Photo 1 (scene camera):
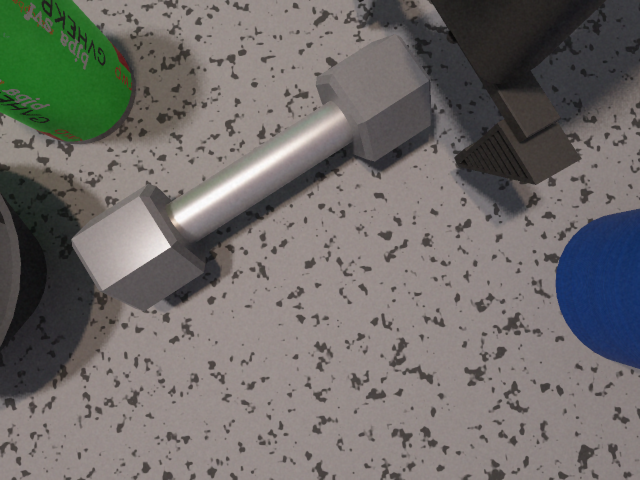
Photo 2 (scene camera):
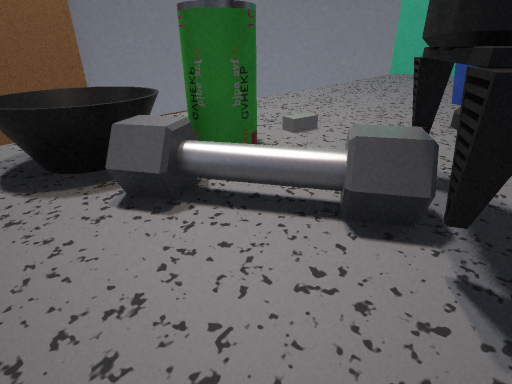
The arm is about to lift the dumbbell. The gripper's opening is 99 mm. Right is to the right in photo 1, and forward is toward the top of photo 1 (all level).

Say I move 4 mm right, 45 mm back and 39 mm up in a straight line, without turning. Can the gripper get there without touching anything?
Yes
